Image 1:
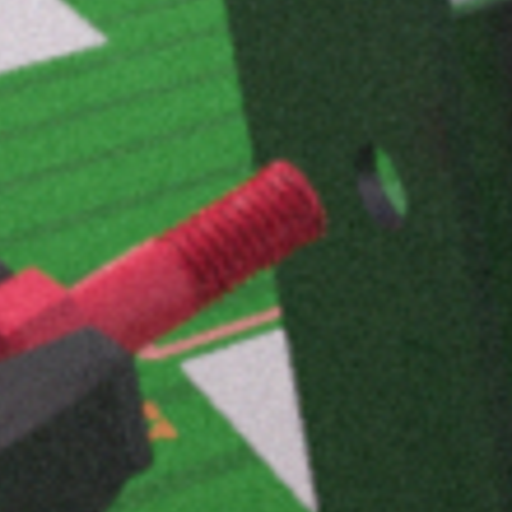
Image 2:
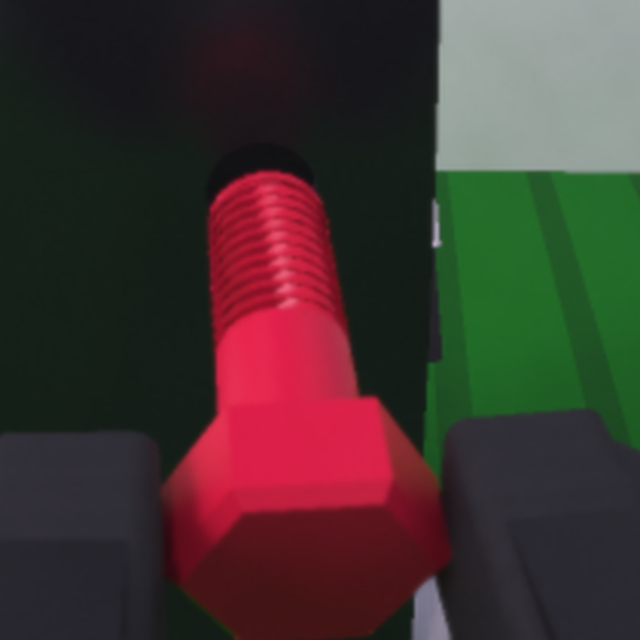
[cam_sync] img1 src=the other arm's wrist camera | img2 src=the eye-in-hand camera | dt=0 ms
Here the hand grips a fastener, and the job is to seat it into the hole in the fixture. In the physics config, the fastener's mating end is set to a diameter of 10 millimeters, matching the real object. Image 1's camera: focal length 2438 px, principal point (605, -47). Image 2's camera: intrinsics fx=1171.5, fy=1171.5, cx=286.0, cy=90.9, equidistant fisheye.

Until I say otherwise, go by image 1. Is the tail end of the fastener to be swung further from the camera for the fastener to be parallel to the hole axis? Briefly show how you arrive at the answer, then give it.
If it were straight, the fastener would be seen about 65° from end-on
It's seen about 70° from end-on
Its tail end leans 70 - 65 = 5° further from the camera, so its tip points nearer to the camera
Answer: No

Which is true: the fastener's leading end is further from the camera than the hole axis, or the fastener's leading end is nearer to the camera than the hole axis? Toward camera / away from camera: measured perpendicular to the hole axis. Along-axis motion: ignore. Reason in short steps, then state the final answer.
Image 1: tip at (300, 198), hole at (379, 187)
Image 2: tip at (266, 217), hole at (261, 194)
Let g be the gap along the axis, d the offset away from image 1's camera, and s the offset downward in image 1
s ≈ -2.3 mm
In image 1 it looks 8.6 mm out along the axis: 0.89 g + 0.45 d = 8.6
In image 2 it looks 0.1 mm across the axis (right is positive): -0.93 d + 0.36 s = 0.1
Solving: g = 10.2 mm, d = -1.0 mm
Answer: Nearer

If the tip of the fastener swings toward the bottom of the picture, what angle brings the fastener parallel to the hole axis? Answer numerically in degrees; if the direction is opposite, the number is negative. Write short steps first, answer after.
Tip at (300, 198)
20 mm back along its center line: (151, 291)
If it were straight, that would be at (142, 262)
The difference has a component of 30.8 px toward the bottom of the picture
At about 9.25 px/mm, that's 30.8 / 9.25 = 3.3 mm
Its tail end leans asin(3.3 / 20) = 9° that way, so its tip points toward the top of the picture
Answer: 9
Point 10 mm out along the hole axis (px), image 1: (305, 218)
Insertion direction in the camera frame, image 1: [0.78, -0.29, 0.55]
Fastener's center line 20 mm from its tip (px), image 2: (286, 383)
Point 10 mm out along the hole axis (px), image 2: (268, 243)
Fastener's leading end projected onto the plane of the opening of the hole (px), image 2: (259, 170)
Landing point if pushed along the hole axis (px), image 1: (375, 167)
